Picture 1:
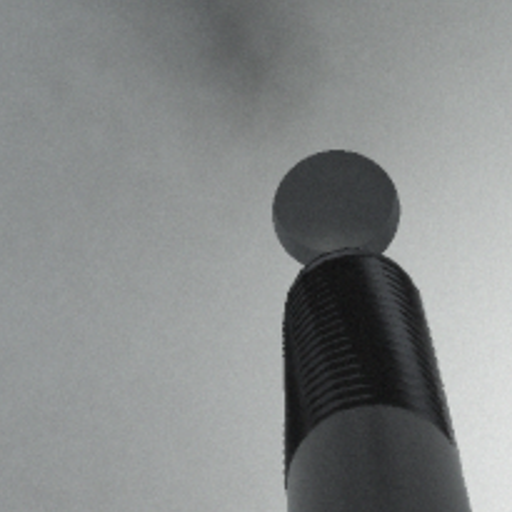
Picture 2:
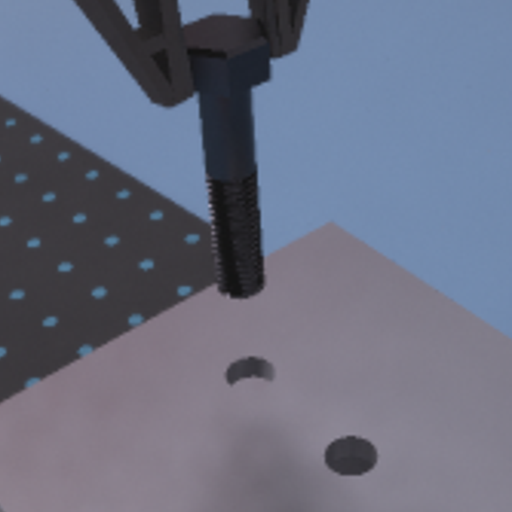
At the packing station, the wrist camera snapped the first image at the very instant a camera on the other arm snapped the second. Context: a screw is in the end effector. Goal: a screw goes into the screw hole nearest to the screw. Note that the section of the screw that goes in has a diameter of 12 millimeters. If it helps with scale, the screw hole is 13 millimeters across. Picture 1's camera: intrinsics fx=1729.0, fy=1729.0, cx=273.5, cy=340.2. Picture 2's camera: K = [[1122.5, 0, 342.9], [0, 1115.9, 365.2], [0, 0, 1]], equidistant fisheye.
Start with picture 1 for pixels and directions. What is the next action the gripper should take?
It's lined up and straight, so push it straight in.
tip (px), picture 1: [352, 312]
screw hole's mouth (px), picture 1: [336, 212]
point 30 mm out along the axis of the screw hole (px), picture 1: [350, 311]
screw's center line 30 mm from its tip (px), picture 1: [371, 459]
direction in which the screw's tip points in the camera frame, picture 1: [0.00, -0.35, 0.94]
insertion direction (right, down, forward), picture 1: [-0.01, -0.35, 0.94]
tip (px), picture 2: [241, 285]
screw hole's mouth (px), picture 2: [250, 374]
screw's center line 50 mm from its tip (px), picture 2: [225, 105]
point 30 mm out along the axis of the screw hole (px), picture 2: [241, 284]
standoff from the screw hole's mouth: 30.0 mm
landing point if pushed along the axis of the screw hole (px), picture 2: [249, 374]
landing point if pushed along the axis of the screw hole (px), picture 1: [338, 213]

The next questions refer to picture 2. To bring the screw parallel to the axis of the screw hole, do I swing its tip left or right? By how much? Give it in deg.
right, 0.2°
